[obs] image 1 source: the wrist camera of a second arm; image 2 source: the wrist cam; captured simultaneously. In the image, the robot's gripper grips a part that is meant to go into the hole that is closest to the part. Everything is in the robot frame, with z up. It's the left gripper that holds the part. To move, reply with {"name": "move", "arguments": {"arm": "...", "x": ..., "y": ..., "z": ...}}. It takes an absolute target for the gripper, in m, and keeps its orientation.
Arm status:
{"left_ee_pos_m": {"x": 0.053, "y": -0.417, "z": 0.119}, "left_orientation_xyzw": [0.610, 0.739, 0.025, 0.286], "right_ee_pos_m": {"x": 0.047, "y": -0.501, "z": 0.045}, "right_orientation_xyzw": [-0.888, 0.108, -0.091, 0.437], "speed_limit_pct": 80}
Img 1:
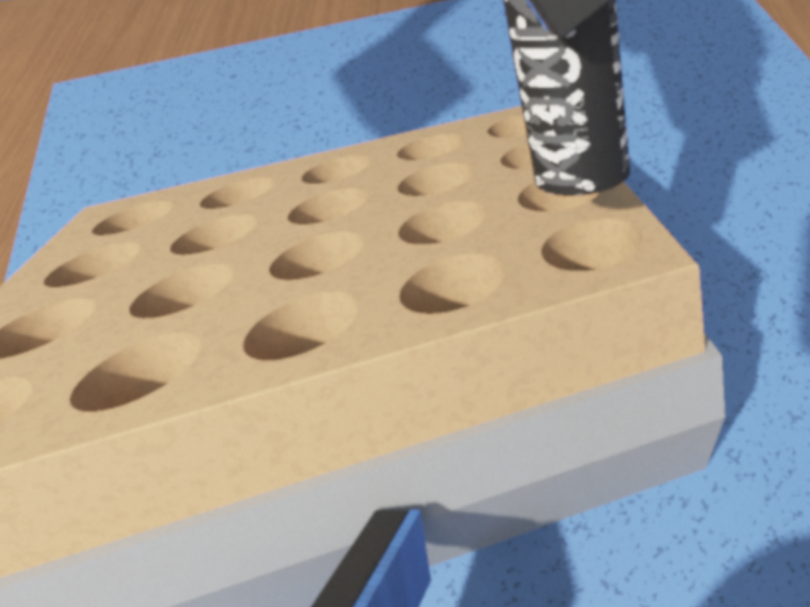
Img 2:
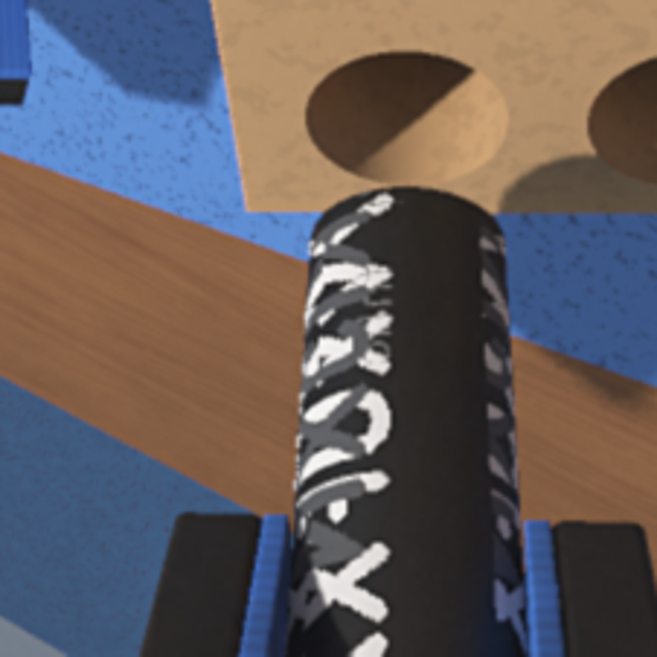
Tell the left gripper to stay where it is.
{"name": "move", "arguments": {"arm": "left", "x": 0.053, "y": -0.417, "z": 0.119}}
